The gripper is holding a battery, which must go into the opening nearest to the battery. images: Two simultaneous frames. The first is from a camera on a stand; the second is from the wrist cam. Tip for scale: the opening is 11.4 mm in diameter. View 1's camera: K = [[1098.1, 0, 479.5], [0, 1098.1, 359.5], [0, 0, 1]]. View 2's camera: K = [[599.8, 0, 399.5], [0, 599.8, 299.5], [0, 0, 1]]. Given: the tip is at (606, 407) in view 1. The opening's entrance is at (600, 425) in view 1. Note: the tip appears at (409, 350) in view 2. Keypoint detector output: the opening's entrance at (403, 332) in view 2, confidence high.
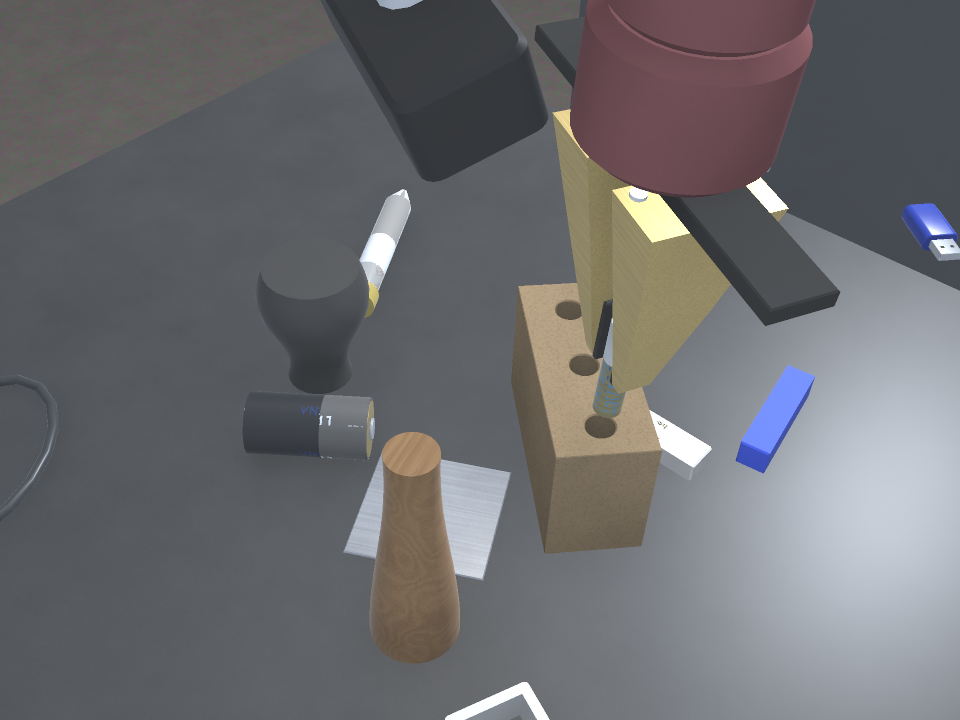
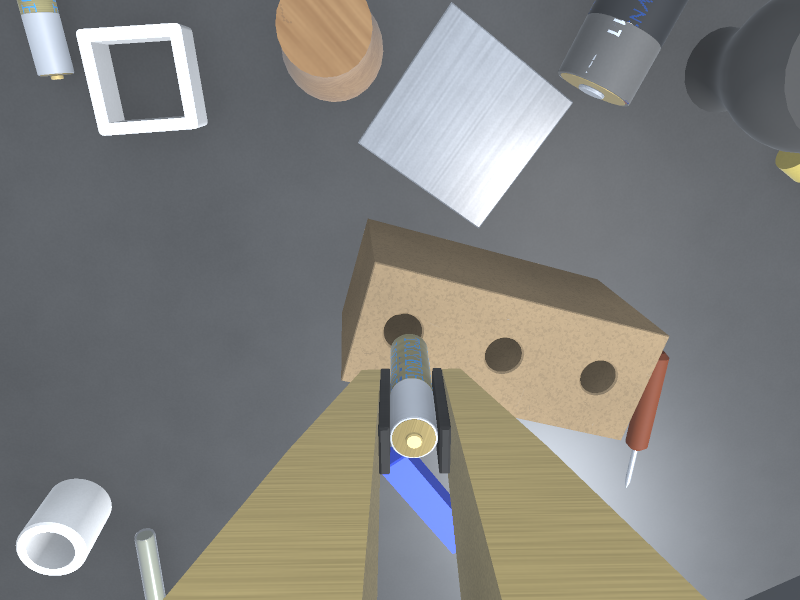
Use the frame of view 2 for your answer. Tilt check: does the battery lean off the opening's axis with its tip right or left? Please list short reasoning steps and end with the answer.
Tip at (409, 350)
30 mm back along its center line: (412, 404)
If it were straight, that would be at (421, 403)
The difference has a component of 9.7 px left
At about 4.24 px/mm, that's 9.7 / 4.24 = 2.3 mm
Its rear end leans asin(2.3 / 30) = 4° that way, so its tip points right
So: right
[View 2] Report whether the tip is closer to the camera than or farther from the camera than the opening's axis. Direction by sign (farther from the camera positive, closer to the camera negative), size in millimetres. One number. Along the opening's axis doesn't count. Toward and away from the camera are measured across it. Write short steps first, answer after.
View 2: tip at (409, 350), opening at (403, 332)
View 1: tip at (606, 407), opening at (600, 425)
Let g be the gap along the axis, d the offset away from view 2's camera, and s the offset to the right in view 2
s ≈ 0.5 mm
In view 2 it looks 5.4 mm out along the axis: 0.4 g + 0.92 d = 5.4
In view 1 it looks 6.9 mm out along the axis: 0.68 g + 0.53 d + 0.51 s = 6.9
Solving: g = 7.9 mm, d = 2.5 mm
So: 2.5
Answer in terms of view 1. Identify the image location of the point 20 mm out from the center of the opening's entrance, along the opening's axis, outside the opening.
(606, 387)
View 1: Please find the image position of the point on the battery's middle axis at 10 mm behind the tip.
(611, 389)
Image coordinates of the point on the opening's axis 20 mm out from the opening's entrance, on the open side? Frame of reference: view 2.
(409, 361)
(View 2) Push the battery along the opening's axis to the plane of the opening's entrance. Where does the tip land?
(406, 339)
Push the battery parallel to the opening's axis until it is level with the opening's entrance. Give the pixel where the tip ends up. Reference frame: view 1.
(604, 422)
